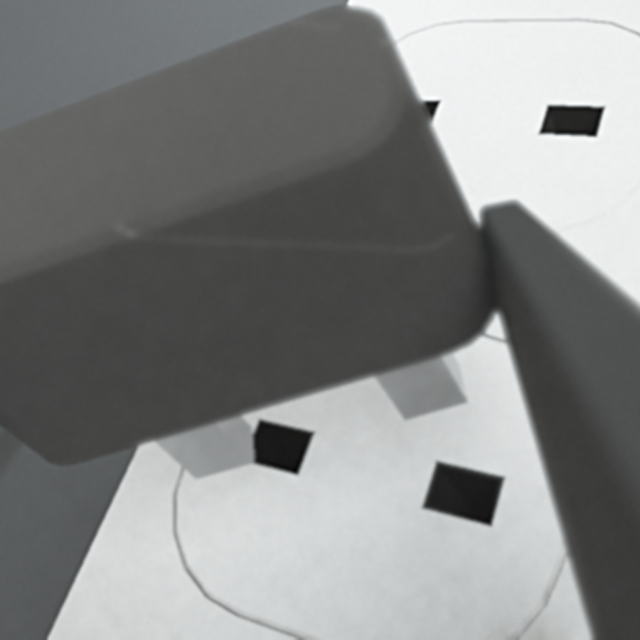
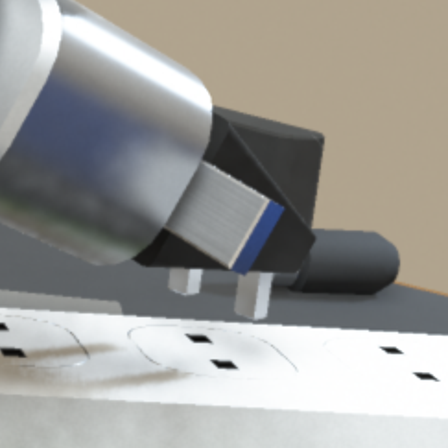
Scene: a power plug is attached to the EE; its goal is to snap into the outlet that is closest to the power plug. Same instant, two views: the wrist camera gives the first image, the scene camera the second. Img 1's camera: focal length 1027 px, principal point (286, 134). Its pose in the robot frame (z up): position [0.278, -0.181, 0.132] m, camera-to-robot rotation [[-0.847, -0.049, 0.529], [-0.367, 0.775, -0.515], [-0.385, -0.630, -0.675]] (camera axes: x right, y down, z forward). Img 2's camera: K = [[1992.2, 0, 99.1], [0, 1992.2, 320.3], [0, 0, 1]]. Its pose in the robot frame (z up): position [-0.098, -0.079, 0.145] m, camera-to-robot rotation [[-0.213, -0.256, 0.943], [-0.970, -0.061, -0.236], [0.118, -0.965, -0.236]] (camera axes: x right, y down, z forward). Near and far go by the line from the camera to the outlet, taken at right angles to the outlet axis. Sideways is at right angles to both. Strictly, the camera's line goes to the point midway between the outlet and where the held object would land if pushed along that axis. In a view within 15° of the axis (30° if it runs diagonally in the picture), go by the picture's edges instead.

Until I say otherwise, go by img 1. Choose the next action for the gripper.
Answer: Turn the power plug 29° clockwise, as seen from its upper end. Then slide it straight in.
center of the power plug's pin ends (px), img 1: (327, 426)
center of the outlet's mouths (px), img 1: (365, 468)
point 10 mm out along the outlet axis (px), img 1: (332, 426)
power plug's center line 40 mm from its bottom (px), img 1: (128, 182)
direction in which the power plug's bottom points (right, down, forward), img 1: [0.38, 0.63, 0.67]
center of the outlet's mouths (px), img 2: (211, 351)
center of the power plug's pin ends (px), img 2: (215, 304)
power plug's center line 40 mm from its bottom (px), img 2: (239, 131)
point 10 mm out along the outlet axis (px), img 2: (216, 309)
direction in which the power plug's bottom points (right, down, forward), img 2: [-0.12, 0.96, 0.24]
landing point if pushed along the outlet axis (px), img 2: (209, 351)
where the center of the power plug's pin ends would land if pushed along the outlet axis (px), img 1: (365, 472)
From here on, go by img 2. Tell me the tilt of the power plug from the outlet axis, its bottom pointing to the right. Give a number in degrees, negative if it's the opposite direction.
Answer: 0
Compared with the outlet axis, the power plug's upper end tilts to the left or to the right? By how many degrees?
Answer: 0°
